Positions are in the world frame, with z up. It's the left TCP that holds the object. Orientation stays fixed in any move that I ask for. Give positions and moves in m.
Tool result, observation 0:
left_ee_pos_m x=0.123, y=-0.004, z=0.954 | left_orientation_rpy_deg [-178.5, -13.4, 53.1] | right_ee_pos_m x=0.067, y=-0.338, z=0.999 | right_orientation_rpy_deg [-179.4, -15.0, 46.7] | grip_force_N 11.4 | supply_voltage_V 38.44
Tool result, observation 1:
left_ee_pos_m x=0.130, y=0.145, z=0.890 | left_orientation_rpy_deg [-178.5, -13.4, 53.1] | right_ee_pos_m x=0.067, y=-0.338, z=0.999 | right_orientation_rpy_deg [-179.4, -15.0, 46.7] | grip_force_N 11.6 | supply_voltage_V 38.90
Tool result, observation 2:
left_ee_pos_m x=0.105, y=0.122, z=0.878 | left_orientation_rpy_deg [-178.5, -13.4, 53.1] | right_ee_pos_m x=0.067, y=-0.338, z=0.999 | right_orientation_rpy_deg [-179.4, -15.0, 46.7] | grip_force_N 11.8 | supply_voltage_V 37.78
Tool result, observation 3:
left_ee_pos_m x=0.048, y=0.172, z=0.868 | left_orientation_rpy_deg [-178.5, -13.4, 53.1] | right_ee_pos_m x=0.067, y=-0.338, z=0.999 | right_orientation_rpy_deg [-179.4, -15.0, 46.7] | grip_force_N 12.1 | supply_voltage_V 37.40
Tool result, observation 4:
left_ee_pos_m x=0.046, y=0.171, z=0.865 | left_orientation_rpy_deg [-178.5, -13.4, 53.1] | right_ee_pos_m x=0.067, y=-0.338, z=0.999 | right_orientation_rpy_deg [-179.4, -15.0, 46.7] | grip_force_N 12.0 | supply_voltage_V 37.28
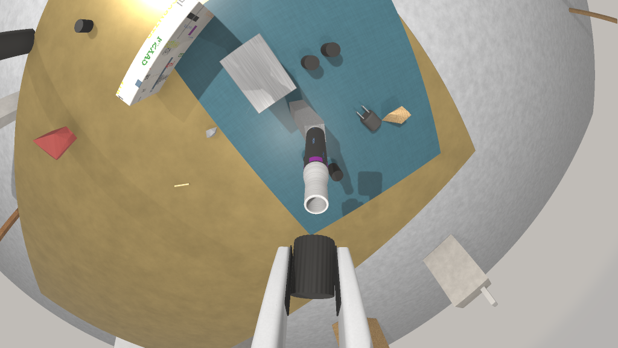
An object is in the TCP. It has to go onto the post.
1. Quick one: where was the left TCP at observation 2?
x=0.105, y=0.122, z=0.878

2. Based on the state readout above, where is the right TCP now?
x=0.067, y=-0.338, z=0.999
